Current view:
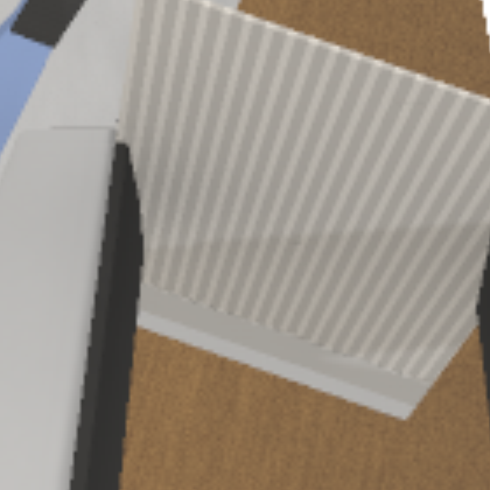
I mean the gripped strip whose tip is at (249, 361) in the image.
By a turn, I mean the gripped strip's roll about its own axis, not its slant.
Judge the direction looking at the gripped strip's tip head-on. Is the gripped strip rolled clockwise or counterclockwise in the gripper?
counterclockwise

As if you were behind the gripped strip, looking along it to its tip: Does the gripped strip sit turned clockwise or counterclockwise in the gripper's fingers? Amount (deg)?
clockwise, 18°

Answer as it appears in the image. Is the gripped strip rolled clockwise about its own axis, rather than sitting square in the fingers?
yes
